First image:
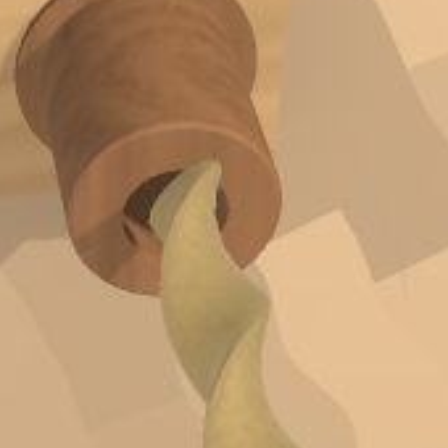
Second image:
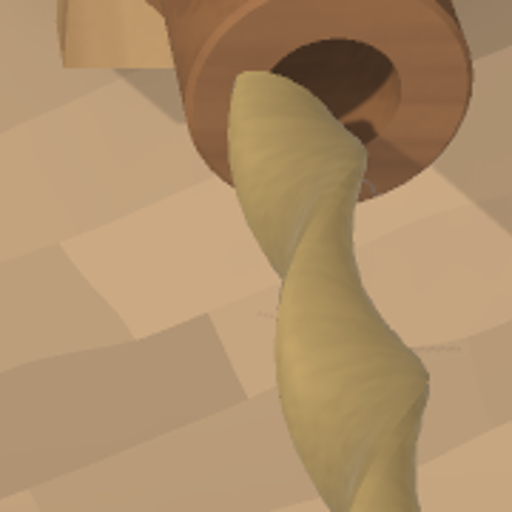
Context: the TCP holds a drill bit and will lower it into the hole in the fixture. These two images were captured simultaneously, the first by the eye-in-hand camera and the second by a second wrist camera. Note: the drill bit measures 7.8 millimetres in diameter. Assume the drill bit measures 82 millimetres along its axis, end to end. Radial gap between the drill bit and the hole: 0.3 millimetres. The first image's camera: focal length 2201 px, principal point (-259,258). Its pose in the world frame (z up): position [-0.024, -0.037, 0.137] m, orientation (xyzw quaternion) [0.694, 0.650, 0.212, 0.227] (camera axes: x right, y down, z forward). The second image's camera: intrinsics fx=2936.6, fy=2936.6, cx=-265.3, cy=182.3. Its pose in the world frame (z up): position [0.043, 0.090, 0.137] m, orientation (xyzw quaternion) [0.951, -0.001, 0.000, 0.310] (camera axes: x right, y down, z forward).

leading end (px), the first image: (185,195)
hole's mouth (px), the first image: (175,214)
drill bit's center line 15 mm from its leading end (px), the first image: (216,311)
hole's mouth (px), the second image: (329,98)
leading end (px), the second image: (285,108)
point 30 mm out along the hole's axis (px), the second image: (425,431)
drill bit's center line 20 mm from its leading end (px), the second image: (338,324)
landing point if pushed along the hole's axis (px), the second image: (281,93)
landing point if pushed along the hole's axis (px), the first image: (181,184)

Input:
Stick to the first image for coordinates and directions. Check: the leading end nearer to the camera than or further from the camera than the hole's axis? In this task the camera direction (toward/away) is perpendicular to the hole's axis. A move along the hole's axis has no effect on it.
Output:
nearer

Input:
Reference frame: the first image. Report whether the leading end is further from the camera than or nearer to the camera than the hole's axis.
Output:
nearer

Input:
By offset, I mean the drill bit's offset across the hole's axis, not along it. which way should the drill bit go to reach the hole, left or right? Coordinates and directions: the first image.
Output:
left

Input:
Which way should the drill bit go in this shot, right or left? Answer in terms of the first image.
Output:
It should go left.

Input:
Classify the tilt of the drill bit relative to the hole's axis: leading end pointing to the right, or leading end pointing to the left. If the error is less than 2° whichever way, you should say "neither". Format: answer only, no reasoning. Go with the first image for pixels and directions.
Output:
neither

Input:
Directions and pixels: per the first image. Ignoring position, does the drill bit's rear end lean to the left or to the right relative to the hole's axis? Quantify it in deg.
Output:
0°

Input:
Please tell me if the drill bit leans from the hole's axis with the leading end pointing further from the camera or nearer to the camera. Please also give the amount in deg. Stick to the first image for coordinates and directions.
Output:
1° further

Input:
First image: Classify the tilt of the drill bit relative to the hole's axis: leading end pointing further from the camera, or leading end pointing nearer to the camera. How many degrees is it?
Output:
1° further

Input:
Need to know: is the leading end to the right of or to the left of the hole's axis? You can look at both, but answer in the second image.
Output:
left

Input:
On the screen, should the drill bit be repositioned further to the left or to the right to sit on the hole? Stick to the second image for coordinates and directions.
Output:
It should be repositioned further to the right.

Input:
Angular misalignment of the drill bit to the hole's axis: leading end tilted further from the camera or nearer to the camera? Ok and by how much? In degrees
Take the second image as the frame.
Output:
0°

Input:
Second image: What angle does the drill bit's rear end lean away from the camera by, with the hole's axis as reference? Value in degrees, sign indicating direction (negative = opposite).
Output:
0
